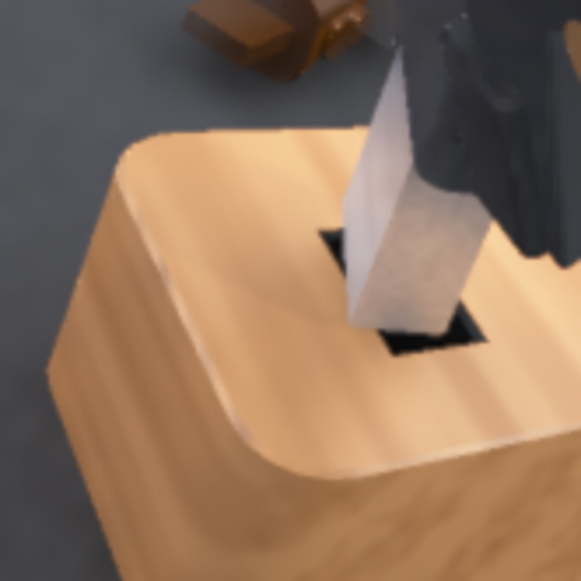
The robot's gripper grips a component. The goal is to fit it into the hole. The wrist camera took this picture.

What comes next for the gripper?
Swing the component's back end 7.2° away from the camera, pivoting on its bottom. Turn it 20.4° counterclockwise, as seen from its back end. Move the component 1.3 mm right and 1.1 mm away from the camera. Then guide it straight in.
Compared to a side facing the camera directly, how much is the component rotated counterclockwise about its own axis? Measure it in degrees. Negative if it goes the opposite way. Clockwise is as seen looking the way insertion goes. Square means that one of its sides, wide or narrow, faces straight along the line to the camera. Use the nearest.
19.4
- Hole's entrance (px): [401, 285]
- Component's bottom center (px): [389, 270]
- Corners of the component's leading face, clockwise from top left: [343, 210], [426, 220], [439, 334], [349, 326]
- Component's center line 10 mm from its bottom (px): [426, 178]
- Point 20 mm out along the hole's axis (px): [492, 83]
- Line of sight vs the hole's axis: 53.0°
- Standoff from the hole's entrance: 1.7 mm
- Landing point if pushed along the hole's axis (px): [382, 287]
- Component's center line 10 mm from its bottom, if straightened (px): [434, 170]
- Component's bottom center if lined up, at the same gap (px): [409, 269]
